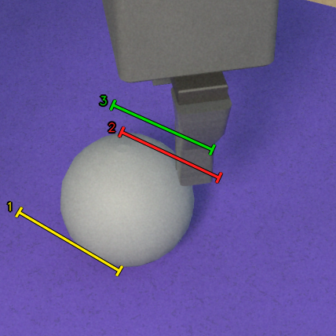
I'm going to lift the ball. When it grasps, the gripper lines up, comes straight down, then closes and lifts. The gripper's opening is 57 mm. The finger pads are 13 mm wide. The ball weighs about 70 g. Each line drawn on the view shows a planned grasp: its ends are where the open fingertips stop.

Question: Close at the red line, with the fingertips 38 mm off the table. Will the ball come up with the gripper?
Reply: No.
